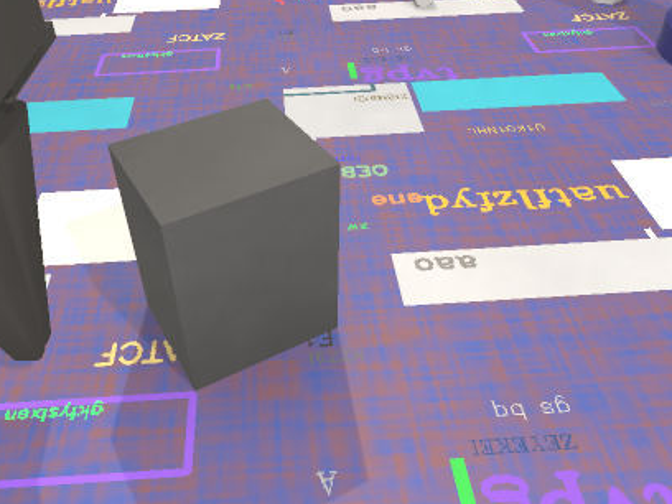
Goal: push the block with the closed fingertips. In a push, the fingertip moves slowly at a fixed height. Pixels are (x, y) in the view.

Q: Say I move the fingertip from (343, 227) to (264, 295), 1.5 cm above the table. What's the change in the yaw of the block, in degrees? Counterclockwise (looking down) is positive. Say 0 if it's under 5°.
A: -30
